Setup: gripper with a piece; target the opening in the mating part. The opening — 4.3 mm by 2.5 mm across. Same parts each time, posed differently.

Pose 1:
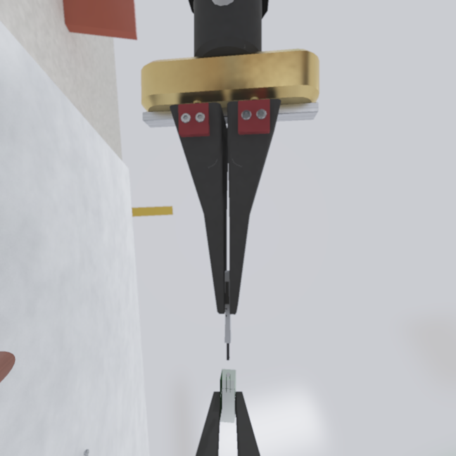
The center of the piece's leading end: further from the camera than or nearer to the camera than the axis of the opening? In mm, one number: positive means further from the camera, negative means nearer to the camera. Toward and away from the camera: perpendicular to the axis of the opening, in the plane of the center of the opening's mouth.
0
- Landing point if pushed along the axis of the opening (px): (228, 374)

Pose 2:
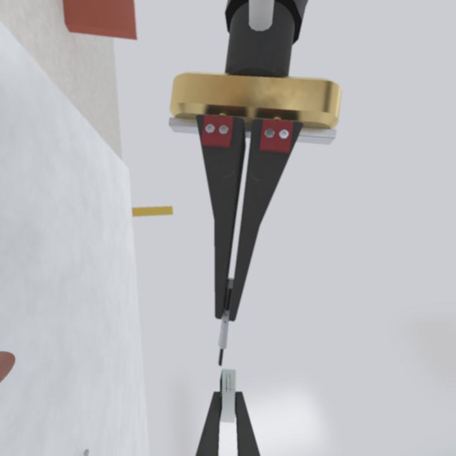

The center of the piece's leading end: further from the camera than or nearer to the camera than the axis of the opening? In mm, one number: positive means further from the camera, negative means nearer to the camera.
2
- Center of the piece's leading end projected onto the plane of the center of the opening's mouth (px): (219, 372)

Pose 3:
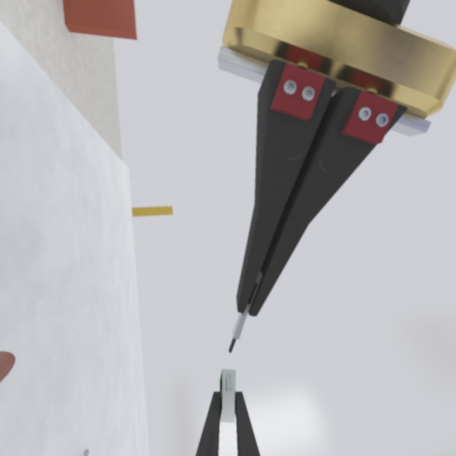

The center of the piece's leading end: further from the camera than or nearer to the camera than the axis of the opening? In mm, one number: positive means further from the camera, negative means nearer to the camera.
-1
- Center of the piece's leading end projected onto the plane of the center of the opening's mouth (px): (230, 375)

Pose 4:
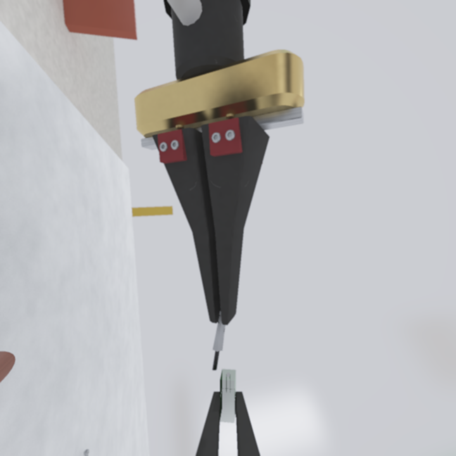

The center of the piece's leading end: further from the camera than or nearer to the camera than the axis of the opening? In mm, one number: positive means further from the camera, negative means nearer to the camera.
2
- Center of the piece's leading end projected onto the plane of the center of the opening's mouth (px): (214, 373)

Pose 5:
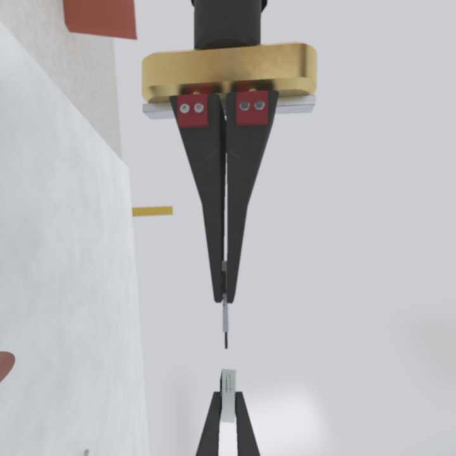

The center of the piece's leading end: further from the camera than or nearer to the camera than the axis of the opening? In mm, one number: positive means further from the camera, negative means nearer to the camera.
2
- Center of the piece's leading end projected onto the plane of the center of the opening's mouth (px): (226, 372)

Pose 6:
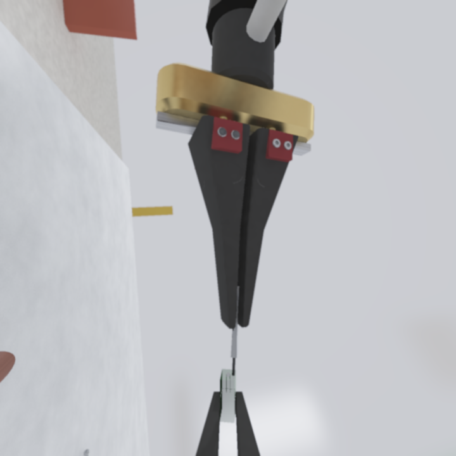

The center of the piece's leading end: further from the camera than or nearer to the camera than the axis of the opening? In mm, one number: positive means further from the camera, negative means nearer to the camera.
-1
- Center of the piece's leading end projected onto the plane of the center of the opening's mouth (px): (233, 375)

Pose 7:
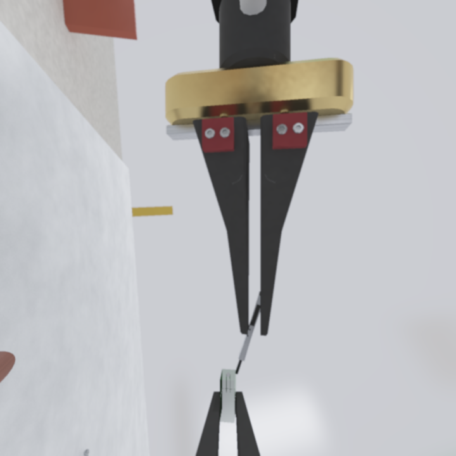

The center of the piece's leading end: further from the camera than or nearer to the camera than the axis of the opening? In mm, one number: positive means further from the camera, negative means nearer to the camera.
0
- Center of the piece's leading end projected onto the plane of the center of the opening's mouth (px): (236, 374)

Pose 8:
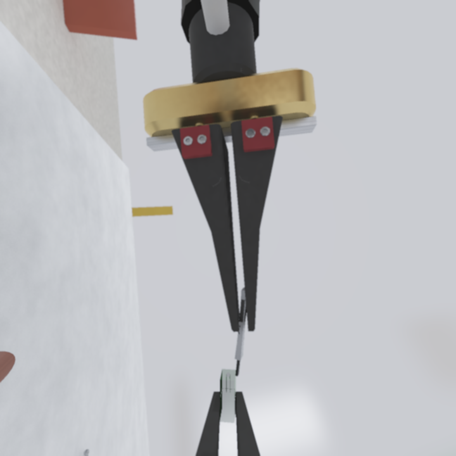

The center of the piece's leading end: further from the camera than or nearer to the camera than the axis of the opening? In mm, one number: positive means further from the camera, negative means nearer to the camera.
0
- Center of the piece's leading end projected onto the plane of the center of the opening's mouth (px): (237, 374)
